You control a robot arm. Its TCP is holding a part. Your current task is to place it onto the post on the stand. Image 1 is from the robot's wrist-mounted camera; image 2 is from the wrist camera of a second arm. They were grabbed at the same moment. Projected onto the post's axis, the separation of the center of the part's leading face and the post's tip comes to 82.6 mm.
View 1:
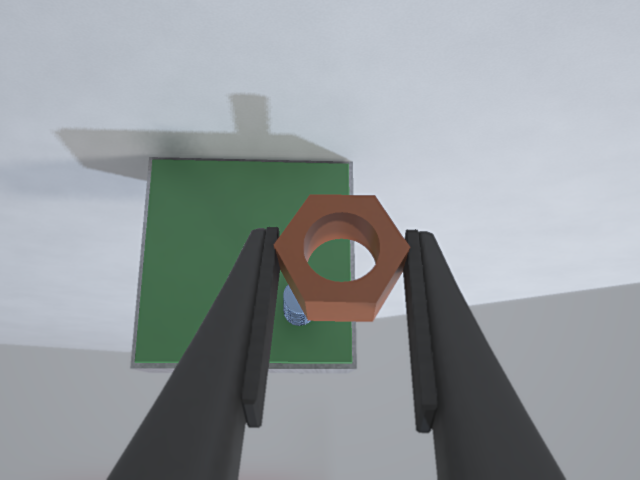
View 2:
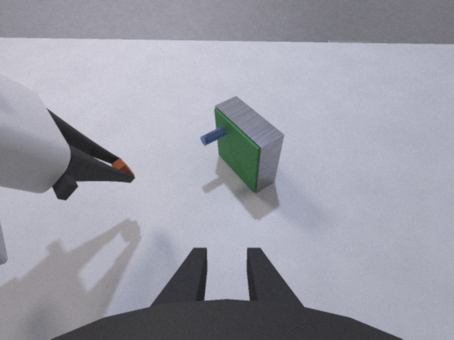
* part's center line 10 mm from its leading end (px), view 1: [341, 246]
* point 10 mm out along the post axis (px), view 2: [195, 145]

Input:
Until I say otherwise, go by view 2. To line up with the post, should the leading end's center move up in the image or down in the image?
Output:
down

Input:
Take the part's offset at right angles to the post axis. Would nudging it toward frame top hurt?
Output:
Yes
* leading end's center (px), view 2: [127, 166]
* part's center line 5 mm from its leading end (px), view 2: [123, 169]
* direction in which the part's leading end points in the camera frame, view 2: [0.75, -0.61, 0.23]
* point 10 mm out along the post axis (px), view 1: [302, 290]

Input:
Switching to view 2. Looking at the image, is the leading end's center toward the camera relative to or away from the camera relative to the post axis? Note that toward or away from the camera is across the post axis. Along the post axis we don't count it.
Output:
toward
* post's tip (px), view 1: [301, 296]
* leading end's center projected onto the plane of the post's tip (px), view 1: [316, 329]
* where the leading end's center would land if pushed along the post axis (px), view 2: [199, 131]
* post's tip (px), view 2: [202, 141]
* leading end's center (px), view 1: [341, 270]

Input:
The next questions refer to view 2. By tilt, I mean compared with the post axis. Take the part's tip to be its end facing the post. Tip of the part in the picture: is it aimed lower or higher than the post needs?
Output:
higher

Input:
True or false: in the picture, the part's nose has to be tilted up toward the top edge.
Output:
False
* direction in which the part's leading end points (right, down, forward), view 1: [0.03, 0.43, 0.90]
